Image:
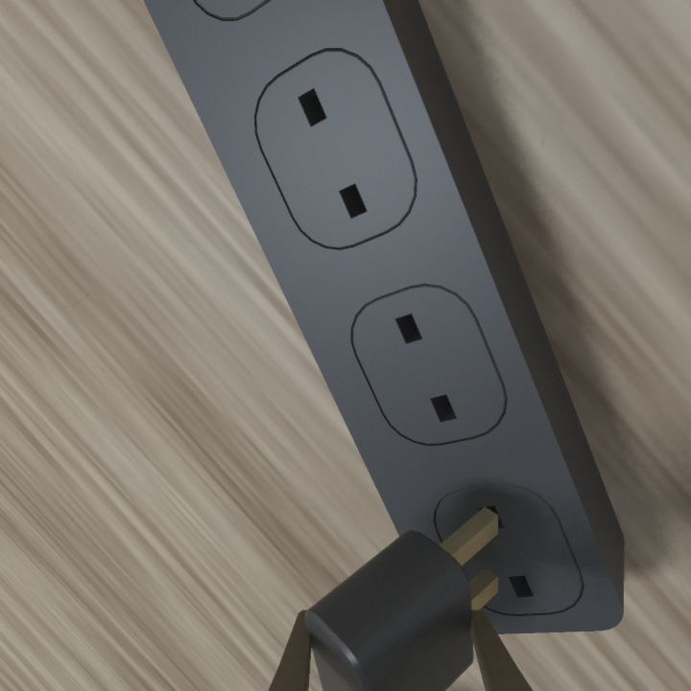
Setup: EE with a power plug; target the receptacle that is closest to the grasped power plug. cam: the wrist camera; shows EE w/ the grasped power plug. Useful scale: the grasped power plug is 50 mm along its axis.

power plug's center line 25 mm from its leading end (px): [423, 612]
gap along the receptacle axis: 6.2 mm
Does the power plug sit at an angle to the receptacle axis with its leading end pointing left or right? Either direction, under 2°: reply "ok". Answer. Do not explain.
right
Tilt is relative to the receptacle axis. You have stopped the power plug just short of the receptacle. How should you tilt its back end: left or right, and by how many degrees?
Right, 26°
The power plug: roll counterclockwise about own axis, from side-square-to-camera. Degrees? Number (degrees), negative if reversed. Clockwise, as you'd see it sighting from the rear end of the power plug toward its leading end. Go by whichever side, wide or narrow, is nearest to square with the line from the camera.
28
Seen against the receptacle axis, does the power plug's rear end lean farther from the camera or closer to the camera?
farther
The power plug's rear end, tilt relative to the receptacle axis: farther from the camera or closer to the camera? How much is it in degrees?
14° farther
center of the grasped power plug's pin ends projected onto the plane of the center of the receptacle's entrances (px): [497, 534]
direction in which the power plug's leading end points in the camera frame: [0.76, -0.42, 0.49]
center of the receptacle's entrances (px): [506, 552]
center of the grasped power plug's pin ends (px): [492, 549]
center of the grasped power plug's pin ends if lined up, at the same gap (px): [502, 568]
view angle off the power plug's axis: 60°
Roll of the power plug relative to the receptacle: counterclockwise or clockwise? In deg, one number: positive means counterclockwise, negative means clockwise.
-25
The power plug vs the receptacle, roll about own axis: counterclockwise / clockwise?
clockwise
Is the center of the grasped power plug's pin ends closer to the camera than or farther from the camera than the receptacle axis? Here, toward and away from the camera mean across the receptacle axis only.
closer
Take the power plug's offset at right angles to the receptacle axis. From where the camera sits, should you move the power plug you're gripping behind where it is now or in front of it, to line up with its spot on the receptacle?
Behind
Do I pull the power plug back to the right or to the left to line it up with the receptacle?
right
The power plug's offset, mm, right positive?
-3.3 mm
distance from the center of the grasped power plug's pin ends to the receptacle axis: 5.9 mm
